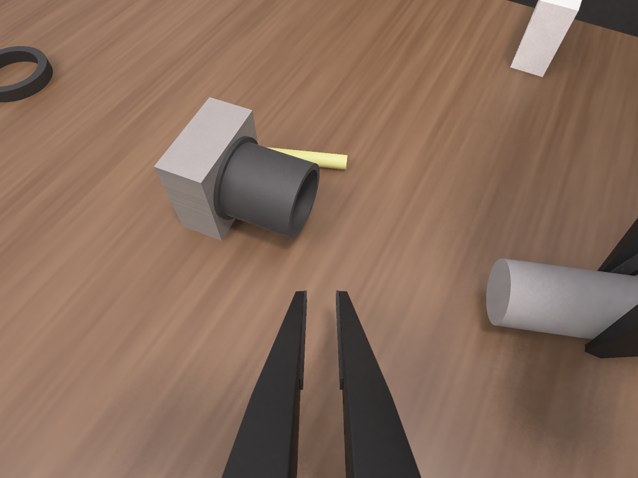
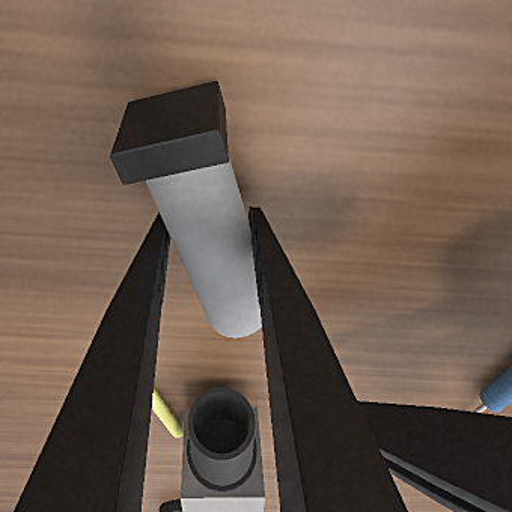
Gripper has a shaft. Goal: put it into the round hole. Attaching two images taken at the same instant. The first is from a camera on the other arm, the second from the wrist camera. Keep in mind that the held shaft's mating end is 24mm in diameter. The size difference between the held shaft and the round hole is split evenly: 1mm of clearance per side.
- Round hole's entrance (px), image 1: (304, 201)
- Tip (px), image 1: (497, 291)
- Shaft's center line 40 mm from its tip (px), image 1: (613, 307)
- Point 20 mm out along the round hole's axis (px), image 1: (353, 217)
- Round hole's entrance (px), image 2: (221, 421)
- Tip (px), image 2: (238, 306)
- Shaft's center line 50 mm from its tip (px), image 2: (201, 206)
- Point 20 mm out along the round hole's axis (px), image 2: (221, 399)
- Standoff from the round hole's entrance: 78 mm
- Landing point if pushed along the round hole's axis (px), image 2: (236, 410)
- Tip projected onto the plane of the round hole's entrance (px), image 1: (298, 221)
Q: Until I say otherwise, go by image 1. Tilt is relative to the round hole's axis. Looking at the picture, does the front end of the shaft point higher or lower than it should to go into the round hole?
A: lower
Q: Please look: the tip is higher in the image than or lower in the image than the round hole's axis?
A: Lower
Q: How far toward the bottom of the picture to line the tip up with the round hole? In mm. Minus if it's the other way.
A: -8
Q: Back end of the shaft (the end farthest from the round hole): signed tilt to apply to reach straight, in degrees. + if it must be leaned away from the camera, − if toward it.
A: -7°
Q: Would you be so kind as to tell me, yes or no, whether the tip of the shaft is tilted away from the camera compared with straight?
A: No
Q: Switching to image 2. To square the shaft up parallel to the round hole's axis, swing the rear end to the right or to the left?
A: Right
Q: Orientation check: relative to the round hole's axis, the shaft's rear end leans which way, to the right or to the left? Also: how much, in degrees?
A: Left, 14°
